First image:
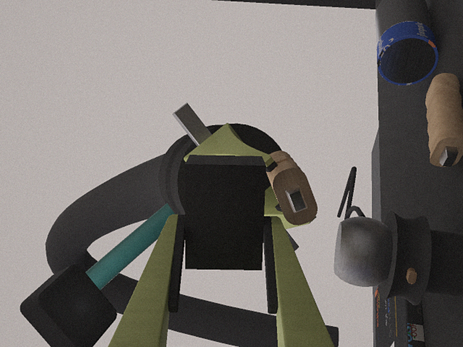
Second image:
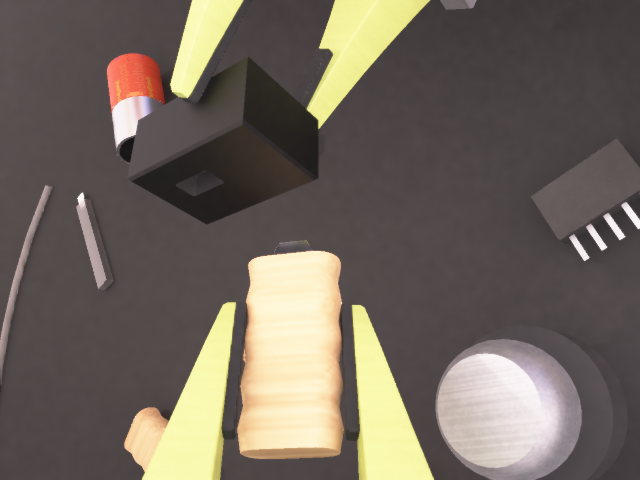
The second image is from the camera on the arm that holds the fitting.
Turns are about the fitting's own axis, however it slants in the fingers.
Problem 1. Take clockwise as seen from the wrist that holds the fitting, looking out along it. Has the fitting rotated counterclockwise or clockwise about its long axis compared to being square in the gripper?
counterclockwise
